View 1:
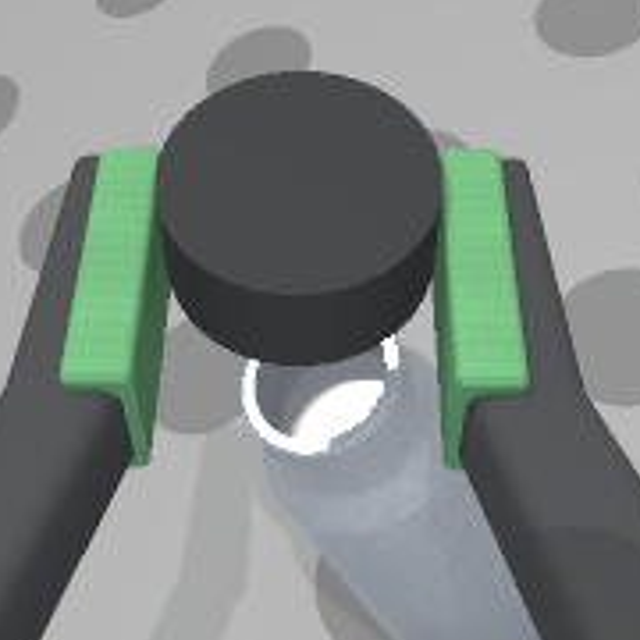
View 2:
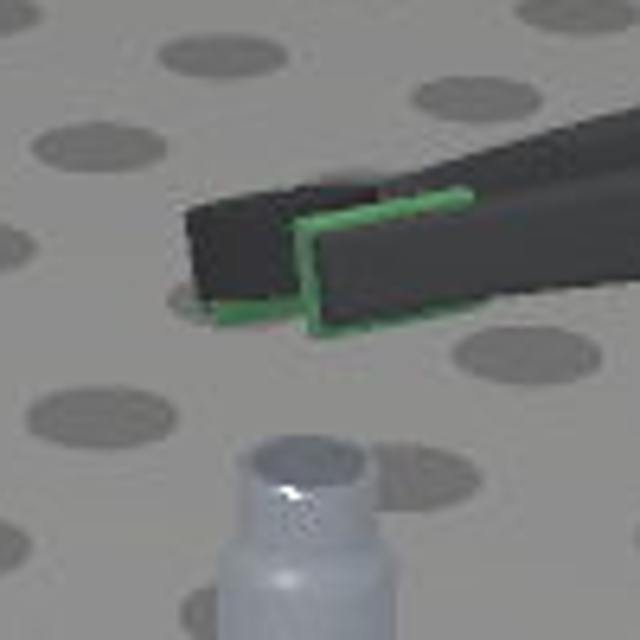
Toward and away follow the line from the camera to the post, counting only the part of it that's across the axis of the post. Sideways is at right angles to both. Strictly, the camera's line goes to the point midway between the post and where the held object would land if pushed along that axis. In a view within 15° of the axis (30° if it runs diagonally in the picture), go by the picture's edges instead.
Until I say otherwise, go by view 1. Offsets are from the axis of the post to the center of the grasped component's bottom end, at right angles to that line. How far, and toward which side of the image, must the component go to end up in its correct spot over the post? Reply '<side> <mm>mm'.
left 5.1mm
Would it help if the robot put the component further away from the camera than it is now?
Yes
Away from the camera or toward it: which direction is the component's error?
Toward the camera.
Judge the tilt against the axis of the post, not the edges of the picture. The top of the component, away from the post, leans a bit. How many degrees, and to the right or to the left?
16.6° to the right
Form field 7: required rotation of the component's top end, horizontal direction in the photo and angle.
Left, 16.6°
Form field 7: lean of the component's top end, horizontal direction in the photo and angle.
Right, 16.6°
